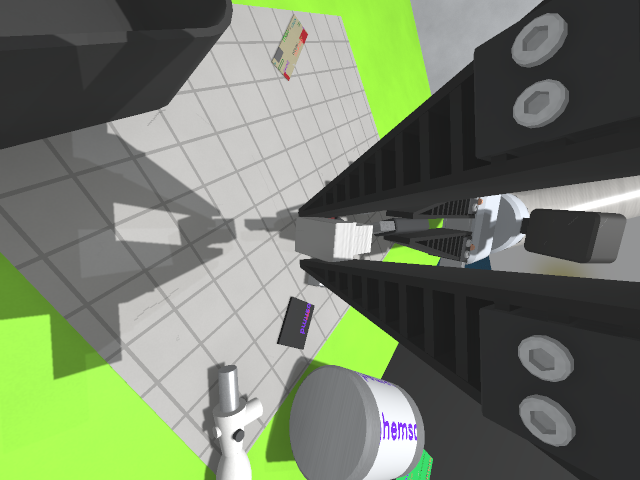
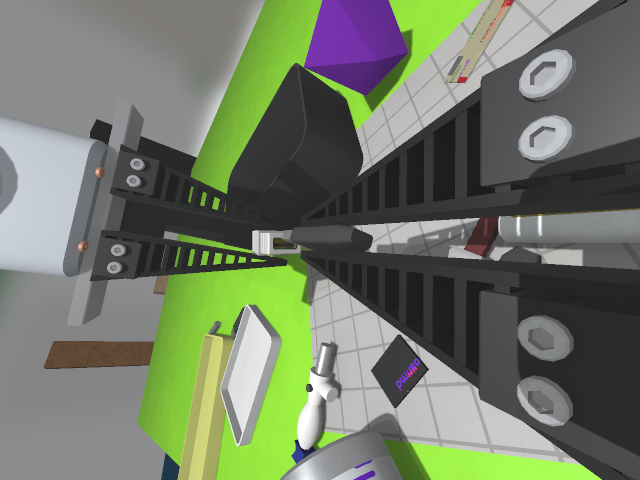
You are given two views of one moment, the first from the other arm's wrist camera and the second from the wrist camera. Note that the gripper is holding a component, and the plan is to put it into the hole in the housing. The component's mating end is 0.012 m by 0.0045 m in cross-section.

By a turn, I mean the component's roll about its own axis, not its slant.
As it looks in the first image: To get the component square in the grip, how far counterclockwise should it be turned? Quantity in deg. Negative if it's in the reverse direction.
-18

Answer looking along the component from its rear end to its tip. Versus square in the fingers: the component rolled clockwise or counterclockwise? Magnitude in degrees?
18 deg clockwise

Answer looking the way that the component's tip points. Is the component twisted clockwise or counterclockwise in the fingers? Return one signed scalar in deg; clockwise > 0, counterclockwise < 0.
+18

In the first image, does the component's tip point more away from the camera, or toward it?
toward
